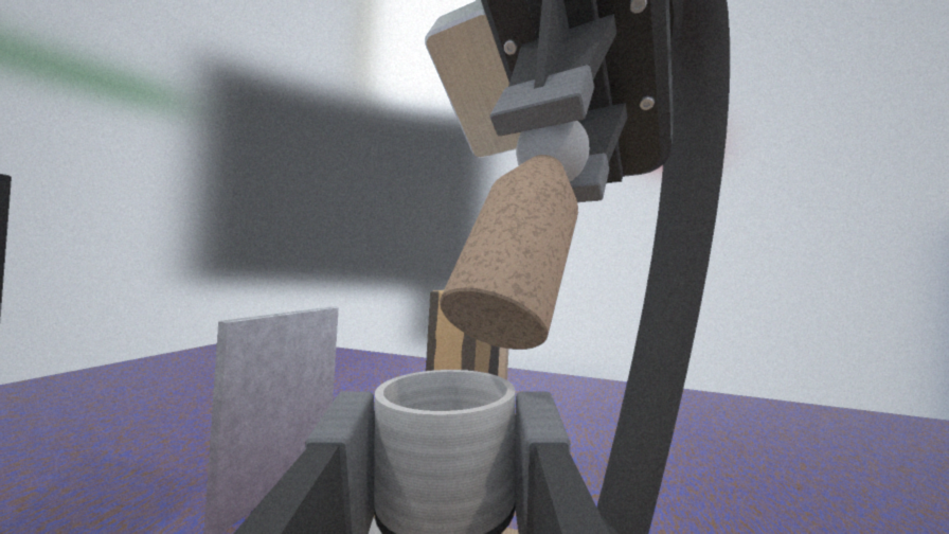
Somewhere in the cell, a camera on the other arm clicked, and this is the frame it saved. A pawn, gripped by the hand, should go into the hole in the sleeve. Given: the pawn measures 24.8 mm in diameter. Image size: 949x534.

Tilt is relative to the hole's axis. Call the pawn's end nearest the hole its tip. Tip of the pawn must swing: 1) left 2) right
2

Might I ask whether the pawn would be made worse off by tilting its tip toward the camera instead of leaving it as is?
Yes

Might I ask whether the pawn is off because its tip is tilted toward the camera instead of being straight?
Yes

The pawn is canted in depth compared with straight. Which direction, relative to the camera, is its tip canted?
Toward the camera

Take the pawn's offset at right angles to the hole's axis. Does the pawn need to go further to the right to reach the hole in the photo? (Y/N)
N
